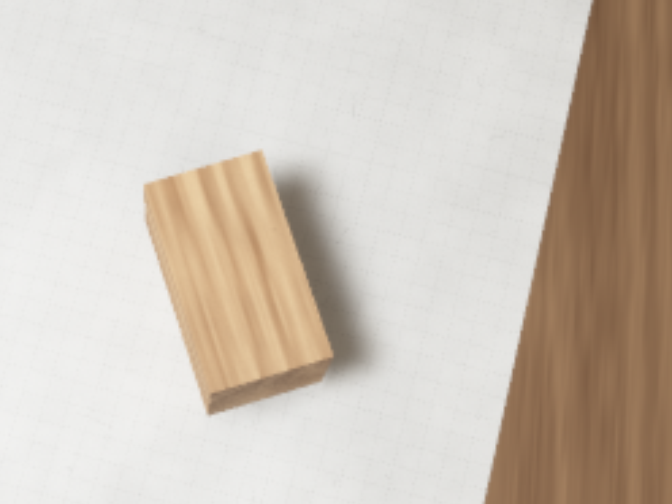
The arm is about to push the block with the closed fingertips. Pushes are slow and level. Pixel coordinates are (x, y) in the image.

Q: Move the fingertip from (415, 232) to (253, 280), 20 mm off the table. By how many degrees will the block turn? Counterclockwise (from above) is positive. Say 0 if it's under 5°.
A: 0

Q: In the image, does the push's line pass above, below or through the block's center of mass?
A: Through it

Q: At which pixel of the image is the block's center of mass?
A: (234, 285)
